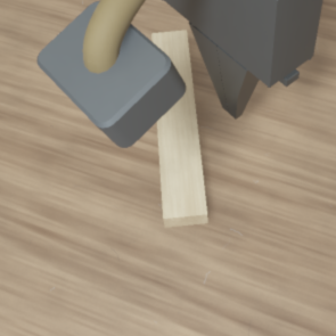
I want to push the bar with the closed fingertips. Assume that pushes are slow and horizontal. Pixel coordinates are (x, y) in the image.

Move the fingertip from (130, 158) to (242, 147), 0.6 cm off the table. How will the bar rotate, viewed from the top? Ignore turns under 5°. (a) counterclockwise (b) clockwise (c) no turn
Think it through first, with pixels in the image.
In the image, it goes mostly right.
The center of mass is at (176, 119).
The push's line passes below the center of mass.
Pushing right, below the center of mass, turns it counterclockwise.
Answer: a
